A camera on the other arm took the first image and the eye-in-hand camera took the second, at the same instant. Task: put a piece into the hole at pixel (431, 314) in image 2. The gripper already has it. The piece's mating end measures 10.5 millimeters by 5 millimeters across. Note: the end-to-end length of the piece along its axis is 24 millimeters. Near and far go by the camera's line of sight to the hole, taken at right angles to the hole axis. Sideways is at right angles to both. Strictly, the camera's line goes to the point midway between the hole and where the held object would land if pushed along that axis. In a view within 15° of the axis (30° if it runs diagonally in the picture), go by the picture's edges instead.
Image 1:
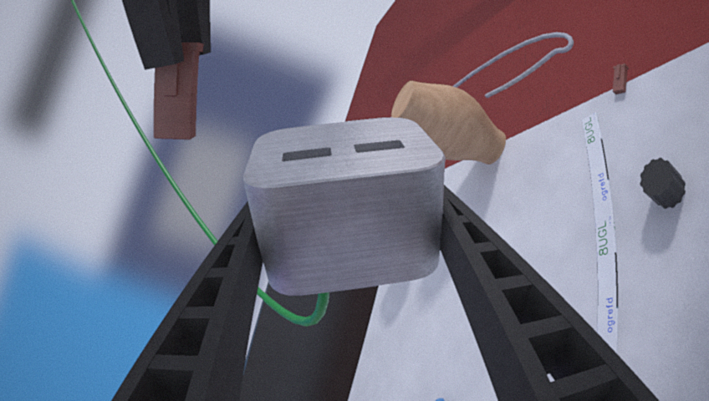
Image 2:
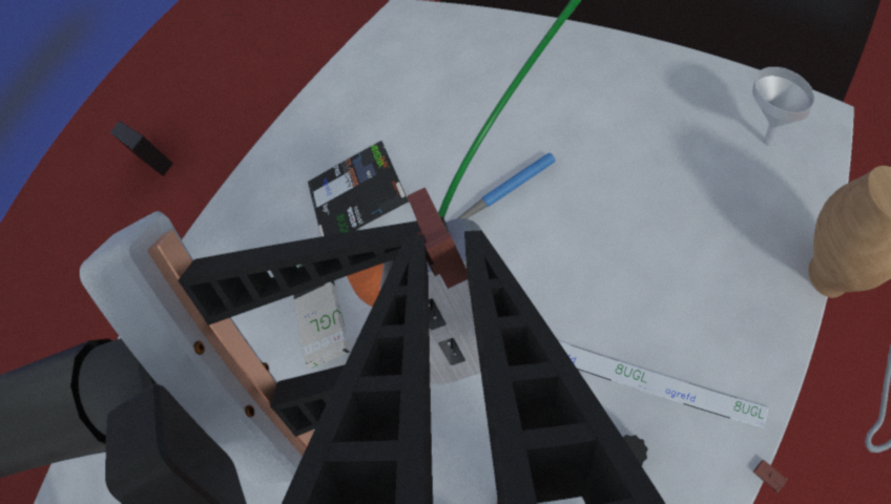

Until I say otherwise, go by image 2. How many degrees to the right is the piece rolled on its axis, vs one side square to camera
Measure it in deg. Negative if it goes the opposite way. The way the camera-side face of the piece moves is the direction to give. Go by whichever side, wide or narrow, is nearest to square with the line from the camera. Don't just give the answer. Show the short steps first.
Across its leading end, its midline runs from (414, 211) to (432, 202)
Square to the camera, that would run from (414, 211) to (433, 202)
So it's rolled about 2° to the left
Final answer: -2
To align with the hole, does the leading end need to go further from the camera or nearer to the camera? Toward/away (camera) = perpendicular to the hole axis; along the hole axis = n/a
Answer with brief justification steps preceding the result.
Image 2: leading end at (423, 207), hole at (431, 314)
Image 1: leading end at (174, 137), hole at (306, 154)
Let g be the gap along the axis, d the offset away from image 2's camera, and s the offset to the right in image 2
s ≈ -1.8 mm
In image 2 it looks -26.4 mm out along the axis: 0.6 g + 0.8 d + 0.01 s = -26.4
In image 1 it looks 9.4 mm out along the axis: 0.93 g - 0.16 d + 0.33 s = 9.4
Solving: g = 4.5 mm, d = -36.3 mm
Final answer: further
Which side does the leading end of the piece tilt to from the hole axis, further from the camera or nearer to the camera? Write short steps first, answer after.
Leading end at (423, 207)
20 mm back along its center line: (444, 253)
If it were straight, that would be at (423, 245)
The difference has a component of 9.6 px further from the camera
At about 4.17 px/mm, that's 9.6 / 4.17 = 2.3 mm
Its tail end leans asin(2.3 / 20) = 7° that way, so its leading end points nearer to the camera
Final answer: nearer
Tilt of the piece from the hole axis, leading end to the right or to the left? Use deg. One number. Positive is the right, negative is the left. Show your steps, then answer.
Leading end at (423, 207)
20 mm back along its center line: (444, 253)
If it were straight, that would be at (423, 245)
The difference has a component of 21.2 px to the right
At about 4.75 px/mm, that's 21.2 / 4.75 = 4.5 mm
Its tail end leans asin(4.5 / 20) = 13° that way, so its leading end points to the left
Final answer: -13
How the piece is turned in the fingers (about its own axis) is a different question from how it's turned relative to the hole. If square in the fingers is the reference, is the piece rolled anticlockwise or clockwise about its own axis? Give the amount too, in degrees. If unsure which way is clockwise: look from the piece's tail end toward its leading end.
anticlockwise, 17°
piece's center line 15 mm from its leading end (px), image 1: (176, 79)
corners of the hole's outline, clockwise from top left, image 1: (283, 152), (330, 146), (332, 155), (281, 161)
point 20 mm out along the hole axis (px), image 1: (295, 63)
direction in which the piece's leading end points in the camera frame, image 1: [-0.11, 0.94, 0.32]
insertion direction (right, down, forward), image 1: [0.07, 0.87, 0.49]
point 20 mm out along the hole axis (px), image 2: (432, 360)
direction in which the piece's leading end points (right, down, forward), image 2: [-0.26, -0.57, 0.78]
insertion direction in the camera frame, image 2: [-0.04, -0.48, 0.87]
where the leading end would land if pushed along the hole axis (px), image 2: (423, 200)
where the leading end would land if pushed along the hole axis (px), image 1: (179, 153)
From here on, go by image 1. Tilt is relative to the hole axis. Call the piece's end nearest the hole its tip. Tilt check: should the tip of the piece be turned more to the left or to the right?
right
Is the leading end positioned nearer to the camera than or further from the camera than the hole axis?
further
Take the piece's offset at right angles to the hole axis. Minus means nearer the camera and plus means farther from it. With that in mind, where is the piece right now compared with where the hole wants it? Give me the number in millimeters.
+20.3 mm
